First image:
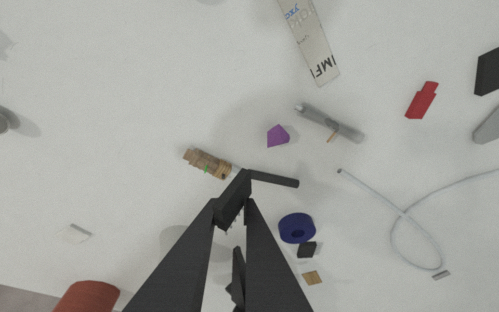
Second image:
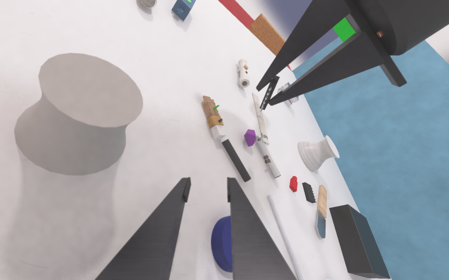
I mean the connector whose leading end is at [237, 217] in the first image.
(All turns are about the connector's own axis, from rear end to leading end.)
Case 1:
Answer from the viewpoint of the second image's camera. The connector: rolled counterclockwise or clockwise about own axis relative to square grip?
Counterclockwise
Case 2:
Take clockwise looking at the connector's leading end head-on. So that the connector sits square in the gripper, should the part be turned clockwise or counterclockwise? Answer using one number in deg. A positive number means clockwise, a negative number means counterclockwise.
29
